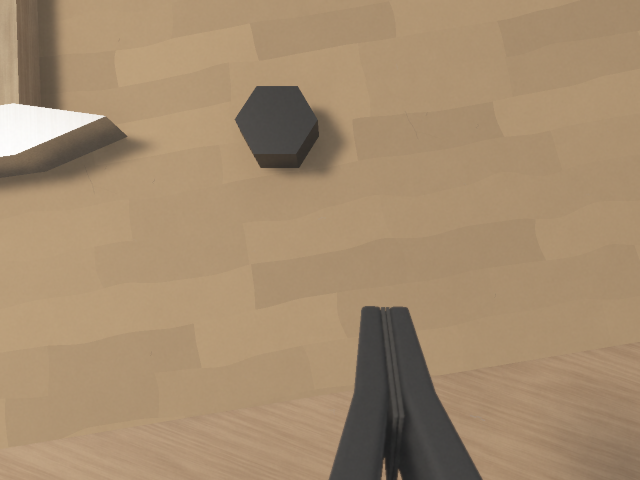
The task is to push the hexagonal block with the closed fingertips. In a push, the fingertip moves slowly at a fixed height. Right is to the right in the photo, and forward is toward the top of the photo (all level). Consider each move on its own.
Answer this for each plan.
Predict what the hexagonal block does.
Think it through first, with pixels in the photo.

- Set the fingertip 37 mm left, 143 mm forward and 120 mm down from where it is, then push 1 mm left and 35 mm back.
Center of mass: (278, 128)
Path: (280, 45) to (278, 111)
The line of the push goes through the center of mass.
That leaves almost no lever to turn it.
Answer: It slides along with almost no turn.

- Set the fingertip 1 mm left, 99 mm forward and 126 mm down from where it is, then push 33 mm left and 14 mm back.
Center of mass: (278, 128)
Path: (354, 130) to (287, 157)
Looking along the push, its line passes 15 mm left of the center of mass.
Pushing on the left turns it clockwise.
Answer: It slides, and turns clockwise by about 30° (seen from above).

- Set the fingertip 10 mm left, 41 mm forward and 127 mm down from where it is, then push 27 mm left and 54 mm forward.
Center of mass: (278, 128)
Path: (336, 246) to (282, 139)
Looking along the push, its line passes 1 mm left of the center of mass.
That leaves almost no lever to turn it.
Answer: It slides along with almost no turn.

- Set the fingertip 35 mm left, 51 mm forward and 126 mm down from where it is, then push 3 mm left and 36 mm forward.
Center of mass: (278, 128)
Path: (284, 226) to (279, 154)
Looking along the push, its line passes 1 mm left of the center of mass.
That leaves almost no lever to turn it.
Answer: It slides along with almost no turn.
